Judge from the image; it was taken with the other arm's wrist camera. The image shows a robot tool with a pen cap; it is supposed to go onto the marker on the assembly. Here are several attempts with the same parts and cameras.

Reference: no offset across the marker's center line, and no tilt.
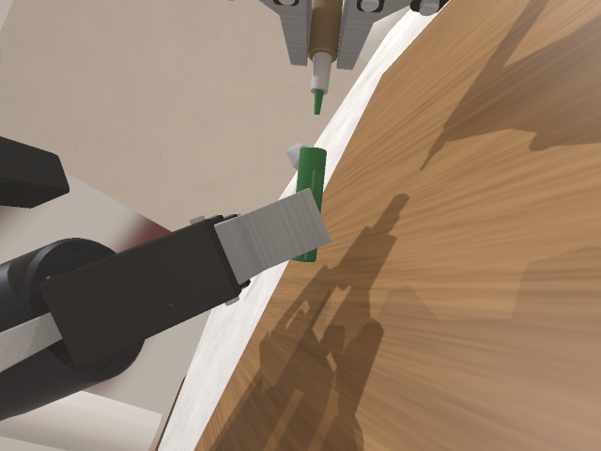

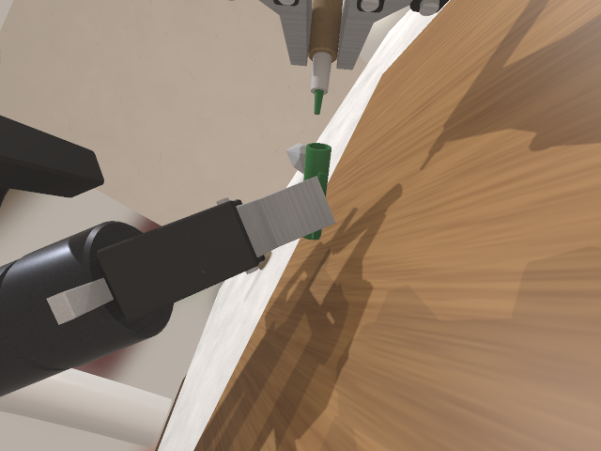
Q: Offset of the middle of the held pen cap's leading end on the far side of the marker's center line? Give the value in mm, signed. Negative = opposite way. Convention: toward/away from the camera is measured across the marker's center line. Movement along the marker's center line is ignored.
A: 5.4

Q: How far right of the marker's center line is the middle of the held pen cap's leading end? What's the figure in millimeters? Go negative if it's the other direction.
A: 2.0

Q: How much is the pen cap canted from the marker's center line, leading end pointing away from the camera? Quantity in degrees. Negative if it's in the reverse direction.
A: -30

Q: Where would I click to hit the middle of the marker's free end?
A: (317, 113)

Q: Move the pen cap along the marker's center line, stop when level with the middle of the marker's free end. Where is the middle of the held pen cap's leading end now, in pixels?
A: (321, 118)

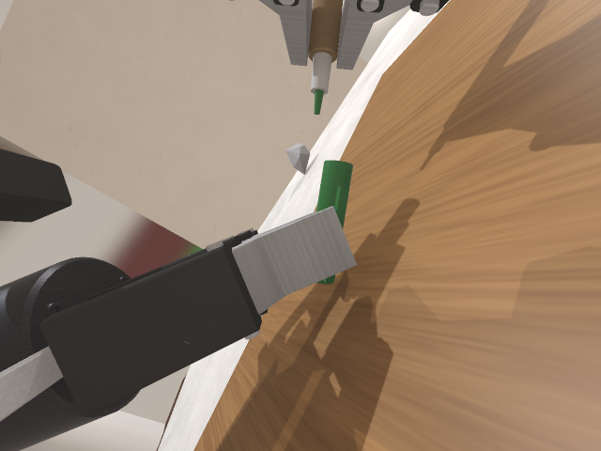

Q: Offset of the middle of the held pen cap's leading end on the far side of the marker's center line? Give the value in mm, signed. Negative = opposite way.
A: -8.2

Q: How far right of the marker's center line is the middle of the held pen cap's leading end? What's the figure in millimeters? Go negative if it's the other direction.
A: 10.1

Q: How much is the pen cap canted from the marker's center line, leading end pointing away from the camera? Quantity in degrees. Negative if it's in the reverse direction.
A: -2

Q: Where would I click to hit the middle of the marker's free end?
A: (317, 113)

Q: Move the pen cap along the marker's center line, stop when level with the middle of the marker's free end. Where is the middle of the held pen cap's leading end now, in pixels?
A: (344, 107)

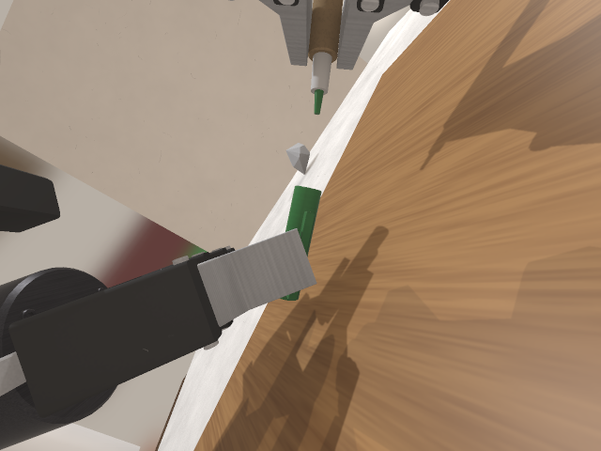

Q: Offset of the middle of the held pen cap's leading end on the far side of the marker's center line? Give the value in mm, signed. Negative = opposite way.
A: -2.1

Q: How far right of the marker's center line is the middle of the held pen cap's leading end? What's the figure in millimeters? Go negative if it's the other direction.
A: -0.5

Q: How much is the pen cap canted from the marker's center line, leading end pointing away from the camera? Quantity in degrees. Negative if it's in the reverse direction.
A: -1

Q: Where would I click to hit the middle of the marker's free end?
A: (317, 113)

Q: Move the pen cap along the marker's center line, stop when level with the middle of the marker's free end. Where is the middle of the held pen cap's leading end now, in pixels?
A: (315, 111)

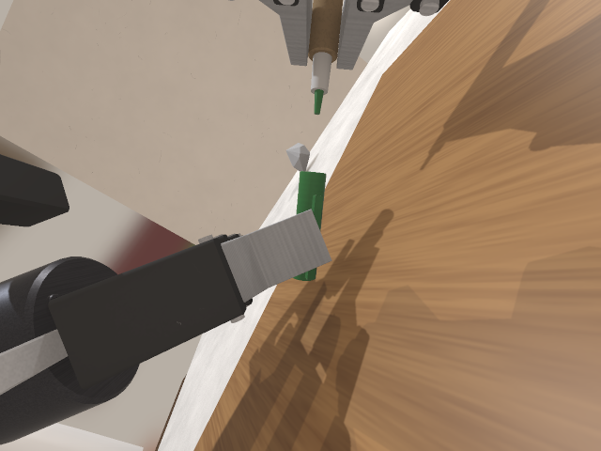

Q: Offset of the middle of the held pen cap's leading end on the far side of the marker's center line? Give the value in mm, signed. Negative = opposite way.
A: 1.7

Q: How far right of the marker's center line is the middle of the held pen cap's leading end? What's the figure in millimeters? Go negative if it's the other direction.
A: 0.7

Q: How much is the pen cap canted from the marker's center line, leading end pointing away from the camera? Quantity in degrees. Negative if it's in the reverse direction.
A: -5

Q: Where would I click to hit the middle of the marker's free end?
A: (317, 113)

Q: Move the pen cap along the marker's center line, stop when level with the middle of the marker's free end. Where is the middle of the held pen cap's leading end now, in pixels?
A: (318, 115)

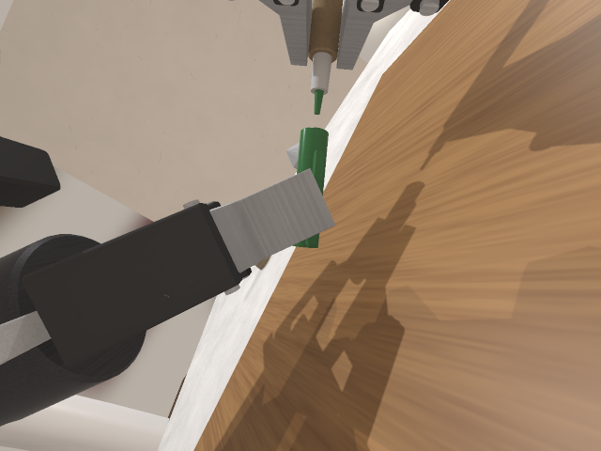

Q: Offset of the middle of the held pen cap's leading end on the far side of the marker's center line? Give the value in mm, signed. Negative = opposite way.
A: -3.5

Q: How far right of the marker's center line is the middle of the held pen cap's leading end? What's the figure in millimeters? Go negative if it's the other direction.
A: -0.2

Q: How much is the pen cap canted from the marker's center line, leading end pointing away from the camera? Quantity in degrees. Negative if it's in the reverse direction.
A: 4

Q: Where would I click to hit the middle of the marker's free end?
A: (317, 113)

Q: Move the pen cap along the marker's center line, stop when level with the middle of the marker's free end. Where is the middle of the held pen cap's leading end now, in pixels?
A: (316, 110)
